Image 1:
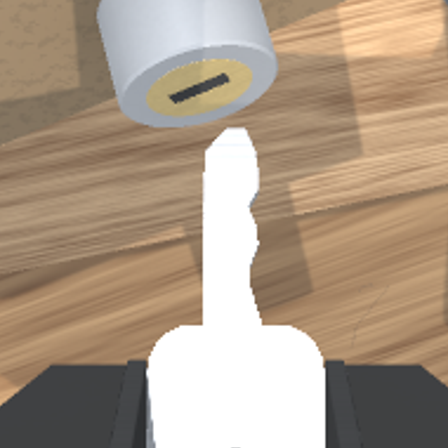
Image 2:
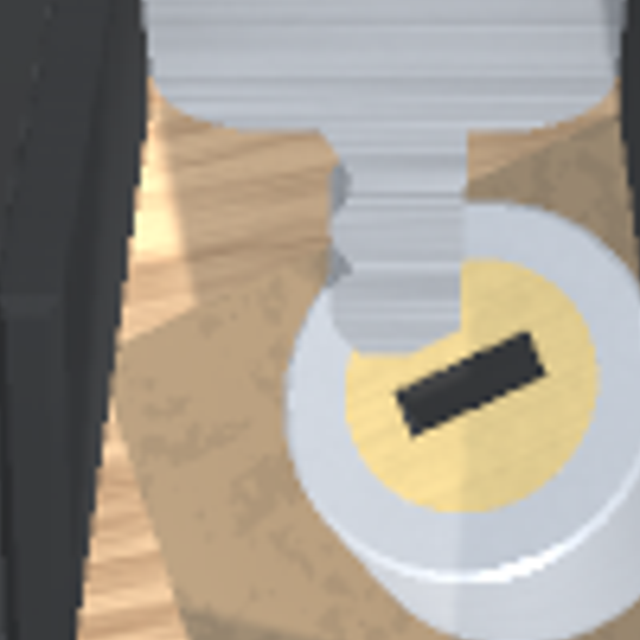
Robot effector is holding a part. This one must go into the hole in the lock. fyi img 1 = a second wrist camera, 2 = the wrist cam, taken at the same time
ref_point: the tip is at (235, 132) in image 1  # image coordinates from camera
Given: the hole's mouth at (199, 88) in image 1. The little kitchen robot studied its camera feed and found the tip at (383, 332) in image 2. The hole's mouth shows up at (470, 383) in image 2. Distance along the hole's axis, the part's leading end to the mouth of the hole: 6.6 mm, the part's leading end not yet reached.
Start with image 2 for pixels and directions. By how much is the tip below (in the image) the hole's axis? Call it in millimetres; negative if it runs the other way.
-0.7
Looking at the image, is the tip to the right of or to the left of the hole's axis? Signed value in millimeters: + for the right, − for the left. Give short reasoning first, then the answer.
Tip at (383, 332), hole at (470, 383)
Gap along the axis ≈ 6.6 mm
Pushed straight in, it lands at (414, 374)
Its miss has a component of 55.3 px to the left
Scale that way ≈ 18.75 px/mm
Offset = 55.3 / 18.75 = 2.9 mm
Final answer: -2.9
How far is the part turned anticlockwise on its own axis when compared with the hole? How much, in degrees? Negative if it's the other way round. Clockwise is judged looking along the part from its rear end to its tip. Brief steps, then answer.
Across its tip, its midline runs from (361, 332) to (406, 332)
Matched to the hole, that would run from (363, 339) to (404, 325)
So it's rolled about 20° clockwise
Final answer: -20
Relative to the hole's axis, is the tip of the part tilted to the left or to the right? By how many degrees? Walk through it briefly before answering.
Tip at (383, 332)
30 mm back along its center line: (383, 35)
If it were straight, that would be at (213, 100)
The difference has a component of 163.9 px to the right
At about 22.28 px/mm, that's 163.9 / 22.28 = 7.4 mm
Its rear end leans asin(7.4 / 30) = 14° that way, so its tip points to the left
Final answer: 14 degrees left
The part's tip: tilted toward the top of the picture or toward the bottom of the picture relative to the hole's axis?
Down
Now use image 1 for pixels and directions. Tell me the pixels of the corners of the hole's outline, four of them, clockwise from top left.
(167, 96), (224, 72), (231, 81), (175, 104)
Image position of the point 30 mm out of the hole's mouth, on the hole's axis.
(260, 312)
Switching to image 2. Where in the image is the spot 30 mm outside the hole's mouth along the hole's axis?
(318, 166)
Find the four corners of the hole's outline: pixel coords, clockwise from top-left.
(393, 390), (528, 328), (547, 376), (411, 439)
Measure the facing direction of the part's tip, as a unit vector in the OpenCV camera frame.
[0.00, 0.61, 0.79]
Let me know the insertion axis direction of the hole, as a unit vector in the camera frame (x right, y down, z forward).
[0.25, 0.52, 0.82]
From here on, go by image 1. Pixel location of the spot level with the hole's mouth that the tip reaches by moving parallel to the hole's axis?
(222, 86)
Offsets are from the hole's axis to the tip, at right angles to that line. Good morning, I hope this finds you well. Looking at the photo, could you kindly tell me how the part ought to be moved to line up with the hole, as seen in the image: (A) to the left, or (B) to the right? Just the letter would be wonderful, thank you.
A
